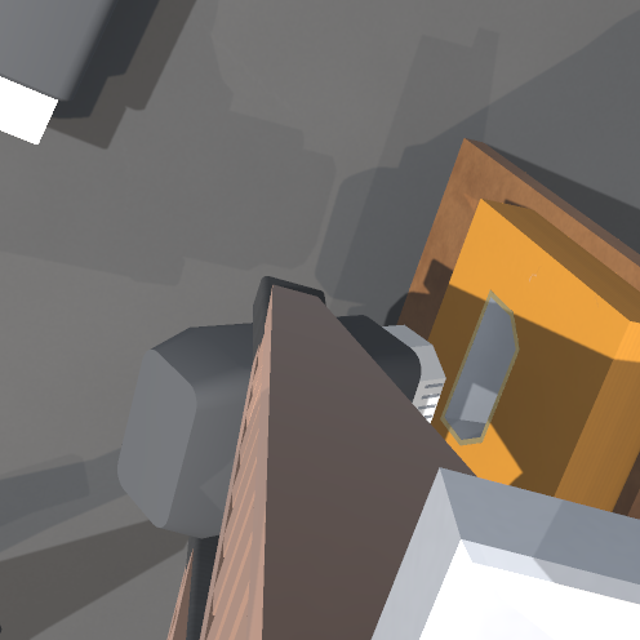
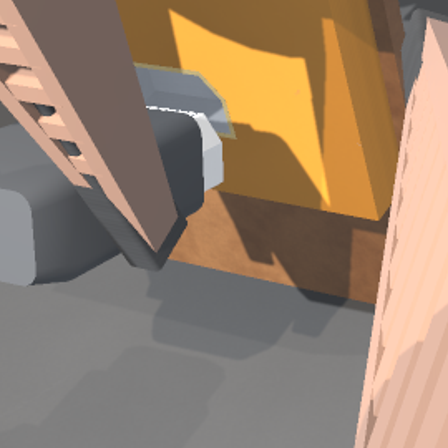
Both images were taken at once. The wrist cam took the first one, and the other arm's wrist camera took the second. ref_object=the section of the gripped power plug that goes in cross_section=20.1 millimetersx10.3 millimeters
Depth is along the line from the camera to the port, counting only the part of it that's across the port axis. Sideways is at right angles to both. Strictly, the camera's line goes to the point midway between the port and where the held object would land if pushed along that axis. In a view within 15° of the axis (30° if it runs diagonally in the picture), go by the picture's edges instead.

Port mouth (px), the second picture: (170, 98)
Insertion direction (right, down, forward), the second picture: [0.45, -0.57, 0.69]
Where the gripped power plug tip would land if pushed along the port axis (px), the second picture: (201, 104)
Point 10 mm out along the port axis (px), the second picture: (134, 134)
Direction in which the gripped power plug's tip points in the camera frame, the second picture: [0.45, -0.24, 0.86]
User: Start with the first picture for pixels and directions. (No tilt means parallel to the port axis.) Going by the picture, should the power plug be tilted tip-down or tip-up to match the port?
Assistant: tip-down
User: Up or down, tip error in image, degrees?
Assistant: Up 11.2°
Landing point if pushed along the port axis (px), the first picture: (467, 410)
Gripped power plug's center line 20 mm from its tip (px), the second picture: (86, 177)
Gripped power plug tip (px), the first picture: (408, 402)
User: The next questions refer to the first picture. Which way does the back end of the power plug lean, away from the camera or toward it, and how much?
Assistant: Toward the camera, 18.0 degrees.
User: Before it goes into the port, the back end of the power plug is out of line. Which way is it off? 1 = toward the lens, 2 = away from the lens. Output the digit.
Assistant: 1
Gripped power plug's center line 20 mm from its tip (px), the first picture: (303, 417)
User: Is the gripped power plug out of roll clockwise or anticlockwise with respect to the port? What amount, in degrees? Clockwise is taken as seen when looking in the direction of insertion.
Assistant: Clockwise, 0.3 deg
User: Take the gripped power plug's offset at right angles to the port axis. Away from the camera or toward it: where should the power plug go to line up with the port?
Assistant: Toward it
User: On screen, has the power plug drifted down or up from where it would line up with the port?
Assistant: Down
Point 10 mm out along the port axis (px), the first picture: (422, 366)
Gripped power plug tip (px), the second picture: (167, 140)
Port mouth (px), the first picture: (482, 375)
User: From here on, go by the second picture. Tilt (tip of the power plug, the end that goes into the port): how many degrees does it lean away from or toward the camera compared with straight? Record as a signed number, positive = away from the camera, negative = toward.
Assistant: 16.3°
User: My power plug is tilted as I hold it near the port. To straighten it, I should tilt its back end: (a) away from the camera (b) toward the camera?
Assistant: a
